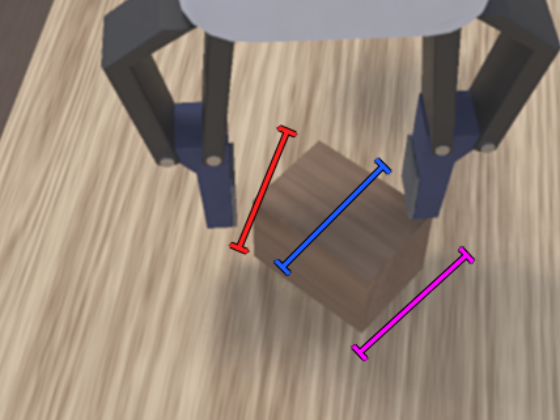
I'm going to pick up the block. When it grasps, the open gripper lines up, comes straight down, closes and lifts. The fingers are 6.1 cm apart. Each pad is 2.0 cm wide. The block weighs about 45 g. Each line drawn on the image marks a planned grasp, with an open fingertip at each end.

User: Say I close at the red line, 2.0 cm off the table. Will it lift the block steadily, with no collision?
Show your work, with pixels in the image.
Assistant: Open fingertips: [238, 248] and [287, 131]
Way in: clear.
The fingers overlap it by 1.6 cm from their tips.
They meet a corner or a slope.
That's too steep for friction to hold.
Answer: No
